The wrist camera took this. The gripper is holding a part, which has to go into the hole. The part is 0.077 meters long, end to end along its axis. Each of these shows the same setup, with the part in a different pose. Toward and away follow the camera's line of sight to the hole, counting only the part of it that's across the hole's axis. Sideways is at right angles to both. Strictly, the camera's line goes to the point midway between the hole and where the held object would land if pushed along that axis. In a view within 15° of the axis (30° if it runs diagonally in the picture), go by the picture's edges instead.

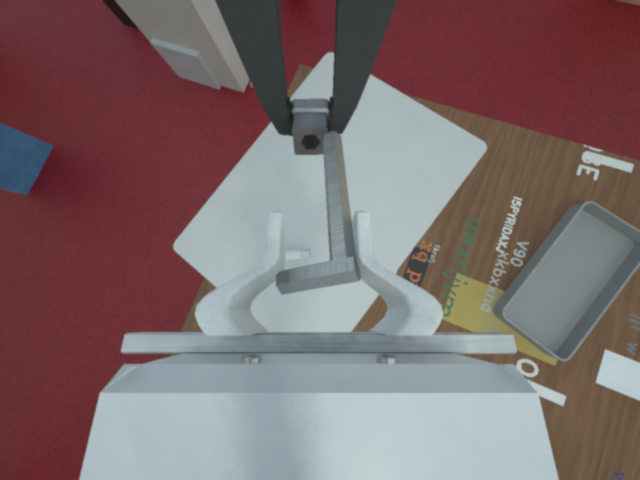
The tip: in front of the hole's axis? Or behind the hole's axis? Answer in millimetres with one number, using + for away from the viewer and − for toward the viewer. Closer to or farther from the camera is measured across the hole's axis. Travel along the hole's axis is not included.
-3.6
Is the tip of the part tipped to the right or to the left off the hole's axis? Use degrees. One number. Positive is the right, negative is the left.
-1.1
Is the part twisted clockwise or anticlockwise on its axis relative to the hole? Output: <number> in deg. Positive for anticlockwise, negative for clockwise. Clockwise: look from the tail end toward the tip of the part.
22.5
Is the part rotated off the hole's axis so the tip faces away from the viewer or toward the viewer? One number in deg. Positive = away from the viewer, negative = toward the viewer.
0.0
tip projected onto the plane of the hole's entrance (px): (331, 135)
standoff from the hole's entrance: 2.3 mm

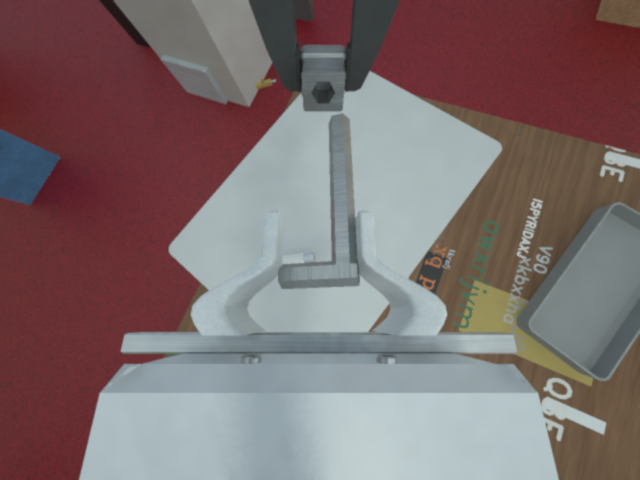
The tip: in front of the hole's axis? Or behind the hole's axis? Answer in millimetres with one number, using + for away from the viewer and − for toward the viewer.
12.4
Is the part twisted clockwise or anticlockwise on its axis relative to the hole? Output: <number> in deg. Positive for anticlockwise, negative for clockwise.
14.9
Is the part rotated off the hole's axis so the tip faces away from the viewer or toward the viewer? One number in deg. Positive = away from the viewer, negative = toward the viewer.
-15.8
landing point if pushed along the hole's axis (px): (338, 118)
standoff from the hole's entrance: 1.3 mm

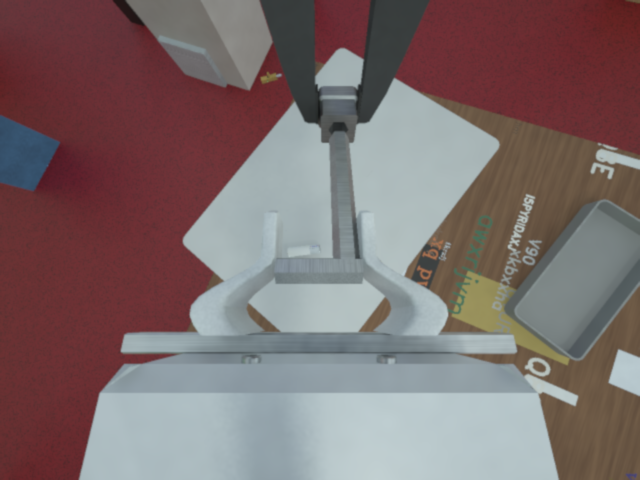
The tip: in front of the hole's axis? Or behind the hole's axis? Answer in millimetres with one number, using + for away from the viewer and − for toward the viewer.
0.0
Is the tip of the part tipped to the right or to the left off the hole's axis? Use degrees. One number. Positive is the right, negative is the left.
0.0
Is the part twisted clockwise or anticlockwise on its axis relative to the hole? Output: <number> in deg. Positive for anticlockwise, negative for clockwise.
0.0
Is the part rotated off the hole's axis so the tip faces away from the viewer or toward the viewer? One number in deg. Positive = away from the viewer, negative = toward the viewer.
0.0
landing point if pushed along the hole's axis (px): (338, 129)
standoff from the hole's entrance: 6.8 mm

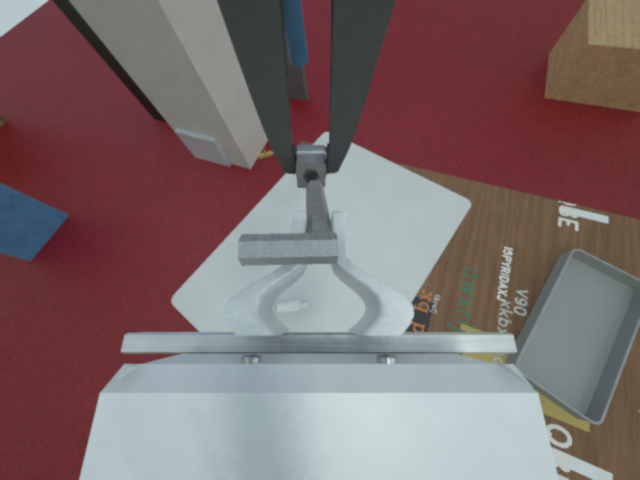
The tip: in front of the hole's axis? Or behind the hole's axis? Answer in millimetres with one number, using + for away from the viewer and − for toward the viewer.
-0.5
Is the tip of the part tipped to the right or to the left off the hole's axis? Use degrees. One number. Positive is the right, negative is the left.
-1.1
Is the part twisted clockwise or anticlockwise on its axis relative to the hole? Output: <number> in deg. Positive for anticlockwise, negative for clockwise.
-0.8
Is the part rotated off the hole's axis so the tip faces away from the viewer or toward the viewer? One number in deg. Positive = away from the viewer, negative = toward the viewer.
17.3
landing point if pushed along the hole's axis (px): (314, 175)
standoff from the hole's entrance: 13.7 mm

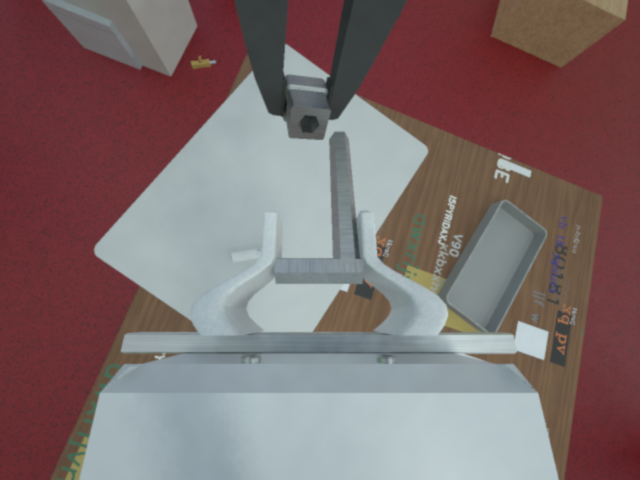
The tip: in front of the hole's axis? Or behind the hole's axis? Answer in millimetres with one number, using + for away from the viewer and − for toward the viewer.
12.3
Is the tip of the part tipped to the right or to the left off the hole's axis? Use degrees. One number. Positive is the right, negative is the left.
8.6
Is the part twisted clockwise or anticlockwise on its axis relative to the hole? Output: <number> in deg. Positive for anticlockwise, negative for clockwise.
11.3
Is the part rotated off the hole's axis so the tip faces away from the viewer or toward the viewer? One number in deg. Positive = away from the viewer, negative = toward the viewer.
3.1
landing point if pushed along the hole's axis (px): (338, 137)
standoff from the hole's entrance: 0.8 mm

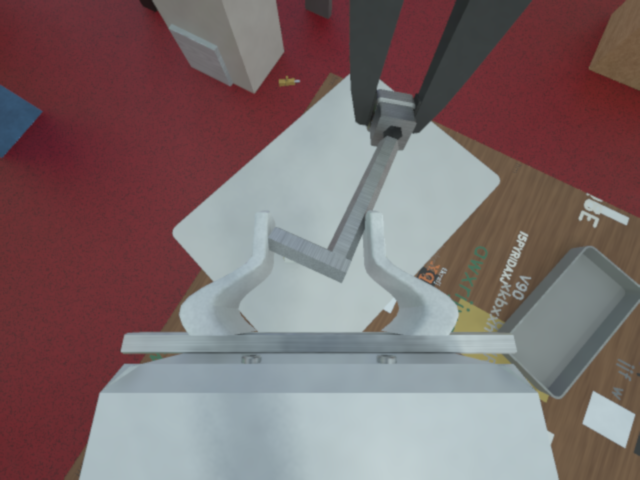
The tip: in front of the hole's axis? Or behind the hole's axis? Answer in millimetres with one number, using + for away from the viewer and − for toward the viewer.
1.2
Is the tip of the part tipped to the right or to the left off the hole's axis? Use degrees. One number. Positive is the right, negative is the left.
20.0
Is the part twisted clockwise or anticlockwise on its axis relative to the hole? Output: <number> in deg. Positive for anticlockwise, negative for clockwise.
1.6
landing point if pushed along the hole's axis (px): (388, 137)
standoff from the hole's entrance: 5.4 mm

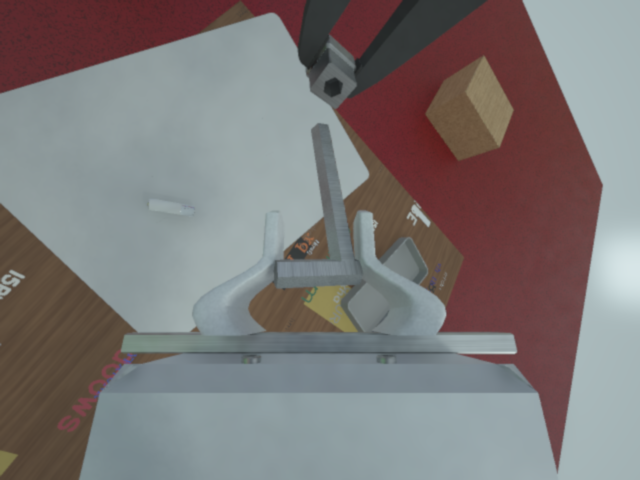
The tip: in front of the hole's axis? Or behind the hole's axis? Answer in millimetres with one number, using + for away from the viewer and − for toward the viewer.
6.6
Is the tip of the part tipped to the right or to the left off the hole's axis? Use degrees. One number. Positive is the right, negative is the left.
-3.1
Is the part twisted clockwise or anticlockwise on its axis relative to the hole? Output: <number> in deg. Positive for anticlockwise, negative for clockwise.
21.5
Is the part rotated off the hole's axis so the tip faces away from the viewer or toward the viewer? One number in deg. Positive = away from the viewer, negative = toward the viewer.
-3.5
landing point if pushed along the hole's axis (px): (317, 102)
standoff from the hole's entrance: 21.1 mm

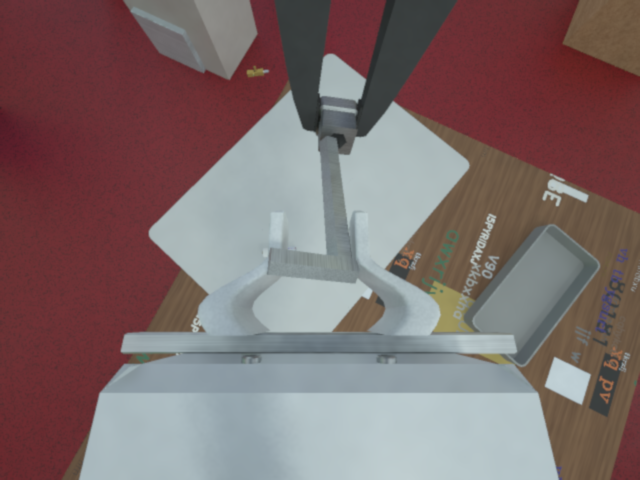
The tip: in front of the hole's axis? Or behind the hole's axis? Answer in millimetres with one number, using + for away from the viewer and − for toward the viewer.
-1.2
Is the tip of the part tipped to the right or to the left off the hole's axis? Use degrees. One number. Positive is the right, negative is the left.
-2.5
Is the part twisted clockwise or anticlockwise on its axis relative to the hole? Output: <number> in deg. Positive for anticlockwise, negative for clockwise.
-10.1
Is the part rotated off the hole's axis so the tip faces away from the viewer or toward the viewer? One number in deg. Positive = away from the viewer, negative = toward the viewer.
3.2
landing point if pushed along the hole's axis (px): (328, 139)
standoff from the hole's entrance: 3.0 mm
